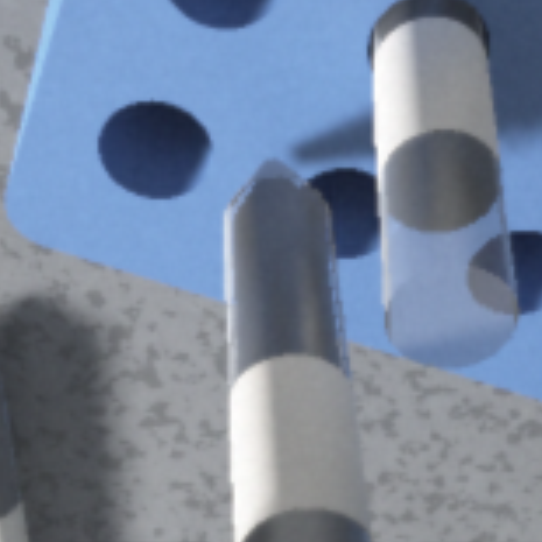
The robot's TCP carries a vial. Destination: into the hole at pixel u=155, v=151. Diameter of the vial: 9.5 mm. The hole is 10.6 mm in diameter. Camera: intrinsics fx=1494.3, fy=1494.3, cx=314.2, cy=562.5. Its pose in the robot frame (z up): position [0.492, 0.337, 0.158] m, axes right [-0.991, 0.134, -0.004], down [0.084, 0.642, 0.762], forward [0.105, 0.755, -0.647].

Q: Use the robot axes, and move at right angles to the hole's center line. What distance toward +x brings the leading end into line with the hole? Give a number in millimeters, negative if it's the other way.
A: 10.5
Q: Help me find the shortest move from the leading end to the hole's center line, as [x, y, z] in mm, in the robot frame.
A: [10.5, -2.5, 0.0]
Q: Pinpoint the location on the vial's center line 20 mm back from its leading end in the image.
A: (284, 304)
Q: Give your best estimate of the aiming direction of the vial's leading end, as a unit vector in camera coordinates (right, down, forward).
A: [-0.07, -0.74, 0.67]
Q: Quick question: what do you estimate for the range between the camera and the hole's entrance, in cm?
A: 14.3 cm
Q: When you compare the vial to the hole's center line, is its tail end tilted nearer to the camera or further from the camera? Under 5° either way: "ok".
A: ok
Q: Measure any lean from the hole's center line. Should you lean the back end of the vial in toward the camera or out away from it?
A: away
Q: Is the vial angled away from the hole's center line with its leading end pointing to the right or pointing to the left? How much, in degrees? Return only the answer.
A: left, 4°
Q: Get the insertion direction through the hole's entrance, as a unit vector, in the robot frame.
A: [0.00, 0.00, -1.00]
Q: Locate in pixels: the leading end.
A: (272, 169)
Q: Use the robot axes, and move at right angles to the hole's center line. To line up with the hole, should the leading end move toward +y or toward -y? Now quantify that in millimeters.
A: -y, 2.5 mm
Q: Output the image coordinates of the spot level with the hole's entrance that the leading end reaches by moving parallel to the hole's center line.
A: (273, 161)
